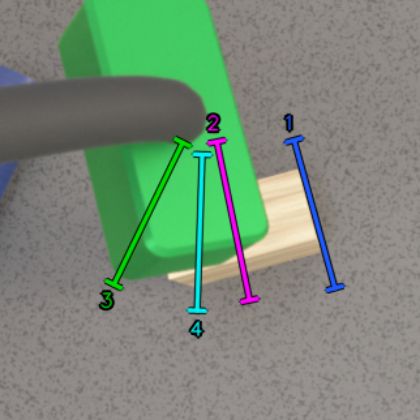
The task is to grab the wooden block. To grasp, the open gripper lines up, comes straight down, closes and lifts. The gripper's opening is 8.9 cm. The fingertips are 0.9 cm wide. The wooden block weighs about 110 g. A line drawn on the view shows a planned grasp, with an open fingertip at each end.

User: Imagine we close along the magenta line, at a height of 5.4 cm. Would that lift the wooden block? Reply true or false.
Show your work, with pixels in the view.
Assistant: Open fingertips: (216, 141) and (249, 300)
Way in: clear.
The fingers overlap it by 0.7 cm from their tips.
Width at the pads: 3.8 cm
Once gripped, the pads press on it head-on.
Weight: about 110 g
Center of mass: (242, 231), 0.1 cm horizontally from the middle of where it's gripped
The pads can hold that.
Answer: true
